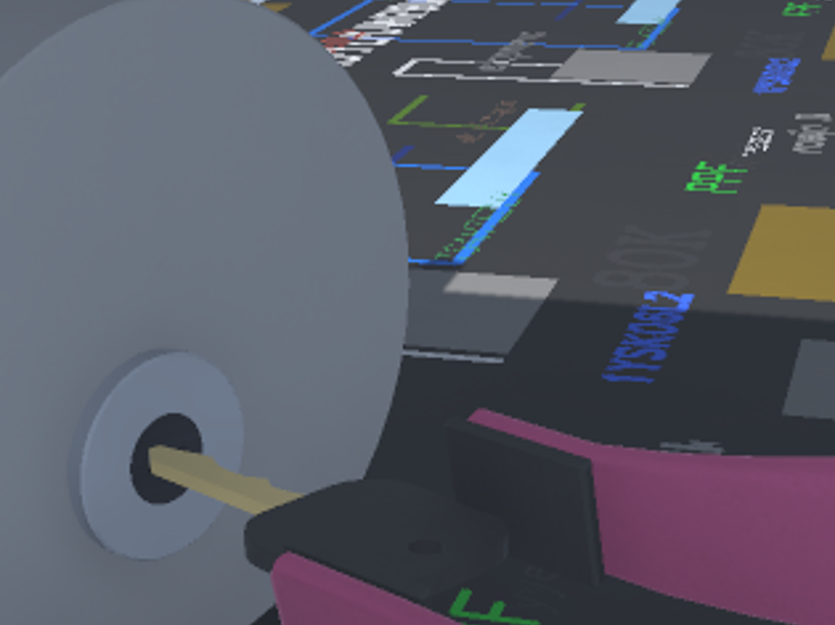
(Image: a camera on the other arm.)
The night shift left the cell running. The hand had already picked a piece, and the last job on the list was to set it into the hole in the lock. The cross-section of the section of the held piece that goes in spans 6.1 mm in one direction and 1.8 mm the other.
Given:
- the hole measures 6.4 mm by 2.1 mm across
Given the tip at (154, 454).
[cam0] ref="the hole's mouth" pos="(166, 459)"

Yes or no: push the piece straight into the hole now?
No. Shift the piece 2.5 mm away from the camera. Then push it straight in.
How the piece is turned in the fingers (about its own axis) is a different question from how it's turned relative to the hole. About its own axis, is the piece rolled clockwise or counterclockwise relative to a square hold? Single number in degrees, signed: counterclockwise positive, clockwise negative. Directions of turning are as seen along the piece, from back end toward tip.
-15
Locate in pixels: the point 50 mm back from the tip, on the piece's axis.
(454, 570)
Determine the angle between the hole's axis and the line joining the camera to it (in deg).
45°
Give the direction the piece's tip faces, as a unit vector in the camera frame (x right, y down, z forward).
[-0.67, -0.31, 0.67]
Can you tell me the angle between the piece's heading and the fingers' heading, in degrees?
0°
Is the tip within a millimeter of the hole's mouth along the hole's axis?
yes
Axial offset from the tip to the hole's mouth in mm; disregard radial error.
0.2 mm
